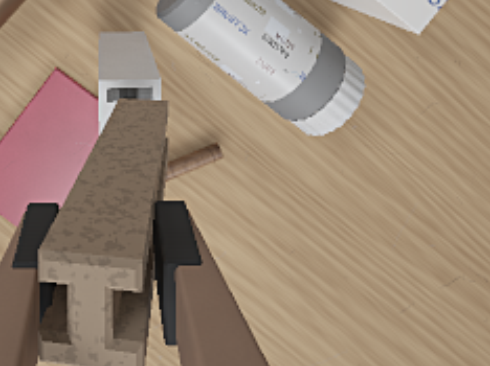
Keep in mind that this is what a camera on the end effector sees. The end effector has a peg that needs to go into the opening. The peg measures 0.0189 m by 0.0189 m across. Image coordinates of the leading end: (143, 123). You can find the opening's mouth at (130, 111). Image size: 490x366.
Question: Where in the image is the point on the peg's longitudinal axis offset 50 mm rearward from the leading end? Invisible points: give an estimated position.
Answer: (127, 180)
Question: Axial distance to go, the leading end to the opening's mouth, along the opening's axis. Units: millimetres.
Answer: 11.2 mm
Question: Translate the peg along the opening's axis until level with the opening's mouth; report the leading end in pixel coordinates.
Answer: (141, 111)
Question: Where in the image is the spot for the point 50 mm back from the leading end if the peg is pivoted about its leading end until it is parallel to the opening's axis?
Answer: (159, 201)
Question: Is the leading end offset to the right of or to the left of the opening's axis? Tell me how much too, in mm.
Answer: Right, 4.5 mm
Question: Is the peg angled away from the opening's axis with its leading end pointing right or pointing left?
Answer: Right
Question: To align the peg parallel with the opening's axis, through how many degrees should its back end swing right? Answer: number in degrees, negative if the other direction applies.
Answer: 9
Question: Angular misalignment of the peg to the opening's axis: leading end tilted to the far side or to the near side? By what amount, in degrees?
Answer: Far side, 8°
